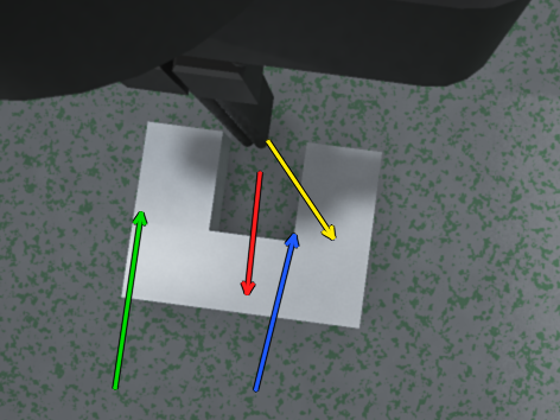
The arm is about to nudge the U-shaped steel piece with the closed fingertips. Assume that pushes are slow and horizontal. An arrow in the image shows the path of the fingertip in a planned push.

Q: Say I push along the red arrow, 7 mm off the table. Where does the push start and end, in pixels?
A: From (260, 172) to (247, 293)

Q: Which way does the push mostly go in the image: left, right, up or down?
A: down

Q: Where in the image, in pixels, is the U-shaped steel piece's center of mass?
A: (254, 234)

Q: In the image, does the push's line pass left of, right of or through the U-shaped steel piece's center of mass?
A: Through it

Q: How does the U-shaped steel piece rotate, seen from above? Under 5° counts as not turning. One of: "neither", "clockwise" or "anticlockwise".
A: neither
